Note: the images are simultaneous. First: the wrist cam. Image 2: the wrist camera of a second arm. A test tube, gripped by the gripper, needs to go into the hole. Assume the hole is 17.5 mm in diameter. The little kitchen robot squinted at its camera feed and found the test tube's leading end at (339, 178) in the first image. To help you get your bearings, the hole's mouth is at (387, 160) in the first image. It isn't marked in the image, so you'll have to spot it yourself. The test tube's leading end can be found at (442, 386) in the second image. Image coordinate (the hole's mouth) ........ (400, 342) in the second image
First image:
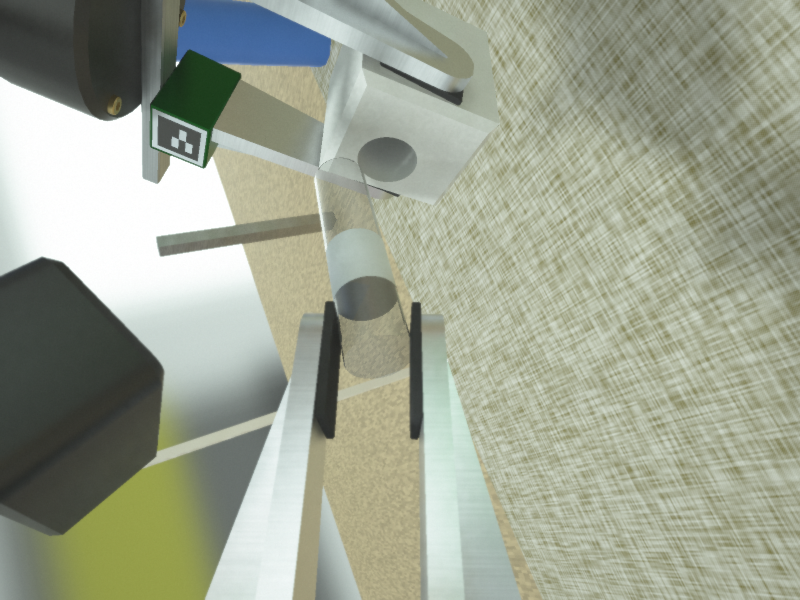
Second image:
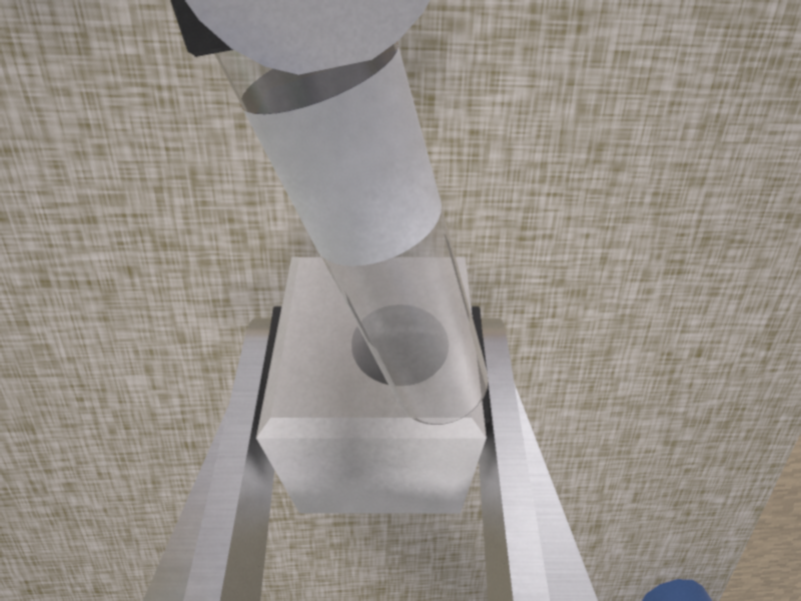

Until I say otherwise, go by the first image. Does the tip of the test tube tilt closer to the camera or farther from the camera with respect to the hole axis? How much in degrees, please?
Farther, 14°

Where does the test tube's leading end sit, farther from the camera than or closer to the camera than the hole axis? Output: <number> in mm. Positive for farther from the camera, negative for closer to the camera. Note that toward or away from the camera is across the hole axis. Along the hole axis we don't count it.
2.4

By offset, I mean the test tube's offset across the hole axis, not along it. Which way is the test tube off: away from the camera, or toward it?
away

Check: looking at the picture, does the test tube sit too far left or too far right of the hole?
Too far left

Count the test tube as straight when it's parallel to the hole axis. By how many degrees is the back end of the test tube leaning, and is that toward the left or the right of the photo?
11°, toward the right.

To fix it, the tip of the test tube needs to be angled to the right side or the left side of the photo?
It needs to be angled to the right side.
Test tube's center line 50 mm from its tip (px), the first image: (367, 304)
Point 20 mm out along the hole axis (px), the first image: (385, 213)
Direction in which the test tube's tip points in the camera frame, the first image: [-0.21, -0.72, 0.66]
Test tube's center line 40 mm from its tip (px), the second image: (351, 157)
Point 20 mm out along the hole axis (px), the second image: (400, 266)
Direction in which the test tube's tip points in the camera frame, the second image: [0.28, 0.68, 0.68]
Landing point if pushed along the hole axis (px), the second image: (439, 404)
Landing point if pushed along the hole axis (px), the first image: (340, 162)
